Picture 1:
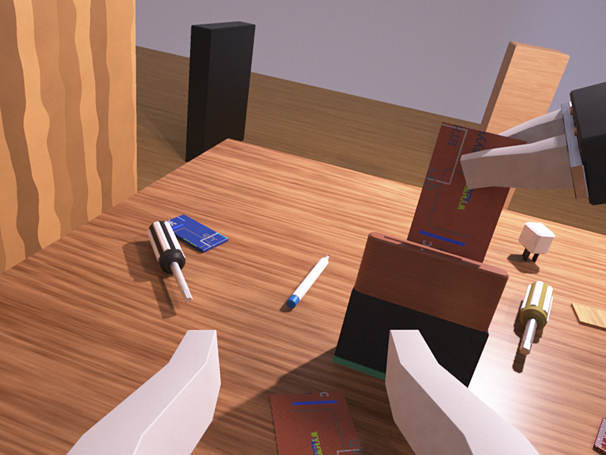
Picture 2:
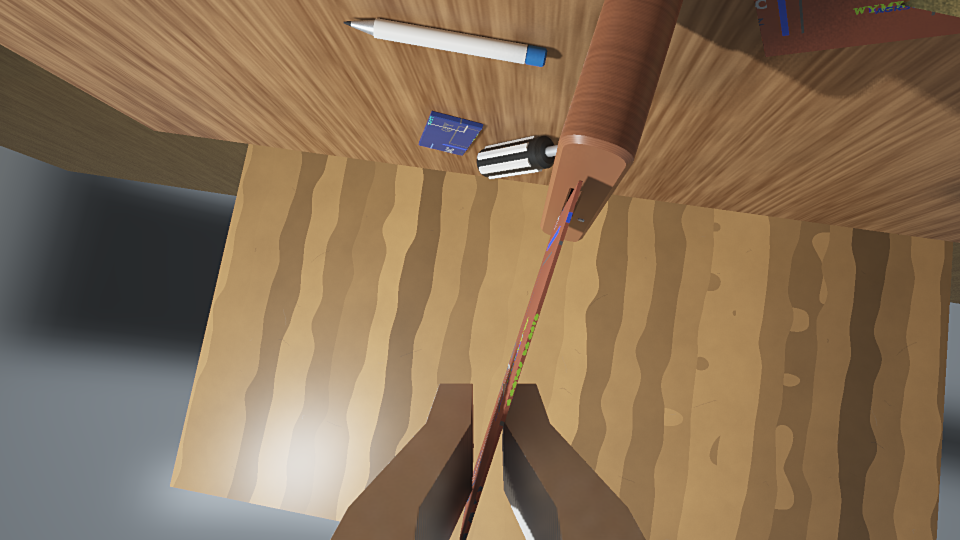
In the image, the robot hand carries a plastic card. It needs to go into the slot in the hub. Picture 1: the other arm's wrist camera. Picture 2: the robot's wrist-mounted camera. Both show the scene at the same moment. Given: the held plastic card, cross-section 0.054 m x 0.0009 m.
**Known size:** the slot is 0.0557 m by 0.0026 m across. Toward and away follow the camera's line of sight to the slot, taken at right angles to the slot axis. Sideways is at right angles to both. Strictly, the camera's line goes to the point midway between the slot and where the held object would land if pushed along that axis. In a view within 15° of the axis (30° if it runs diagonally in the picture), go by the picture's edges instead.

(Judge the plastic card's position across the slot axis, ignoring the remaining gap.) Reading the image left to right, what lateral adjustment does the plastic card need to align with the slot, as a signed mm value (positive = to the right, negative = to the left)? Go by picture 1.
-14.8 mm
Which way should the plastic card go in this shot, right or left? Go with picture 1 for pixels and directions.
It should go left.
